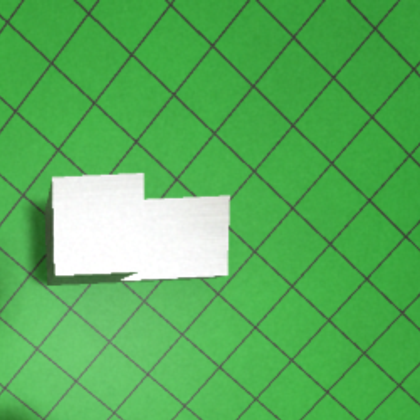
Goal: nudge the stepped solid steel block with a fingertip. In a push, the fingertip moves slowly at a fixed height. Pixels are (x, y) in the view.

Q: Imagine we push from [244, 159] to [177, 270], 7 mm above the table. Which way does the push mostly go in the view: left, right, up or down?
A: down

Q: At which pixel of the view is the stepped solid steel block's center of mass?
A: [112, 238]

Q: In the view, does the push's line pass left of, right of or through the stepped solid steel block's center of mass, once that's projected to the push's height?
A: Right of it

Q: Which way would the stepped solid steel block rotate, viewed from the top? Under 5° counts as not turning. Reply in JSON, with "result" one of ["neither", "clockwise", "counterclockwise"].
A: {"result": "clockwise"}
